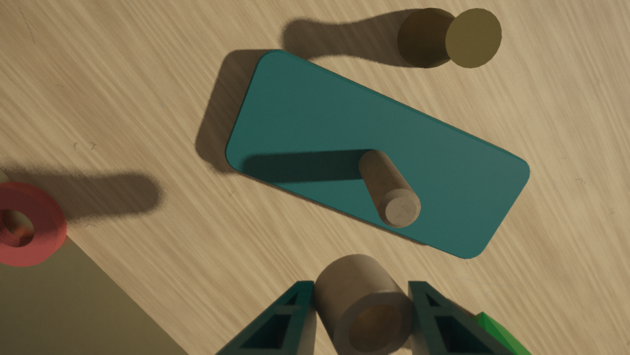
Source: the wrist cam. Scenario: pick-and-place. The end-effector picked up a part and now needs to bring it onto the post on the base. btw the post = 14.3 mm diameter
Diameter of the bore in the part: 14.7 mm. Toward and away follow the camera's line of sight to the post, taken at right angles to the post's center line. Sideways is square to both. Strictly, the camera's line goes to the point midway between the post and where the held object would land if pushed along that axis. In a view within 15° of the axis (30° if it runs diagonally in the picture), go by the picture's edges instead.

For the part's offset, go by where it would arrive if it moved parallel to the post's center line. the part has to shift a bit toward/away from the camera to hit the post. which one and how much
toward, 7 mm
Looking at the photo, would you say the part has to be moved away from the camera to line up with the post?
No
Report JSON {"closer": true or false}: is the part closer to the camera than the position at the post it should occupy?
{"closer": false}
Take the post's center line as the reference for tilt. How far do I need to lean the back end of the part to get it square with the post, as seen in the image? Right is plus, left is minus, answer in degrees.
-14°
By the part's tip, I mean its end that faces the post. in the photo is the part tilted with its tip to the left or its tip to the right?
left
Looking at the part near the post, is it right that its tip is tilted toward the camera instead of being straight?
Yes
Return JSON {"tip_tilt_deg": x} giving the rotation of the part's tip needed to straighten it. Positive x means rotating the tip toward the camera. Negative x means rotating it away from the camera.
{"tip_tilt_deg": -7}
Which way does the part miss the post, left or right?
left
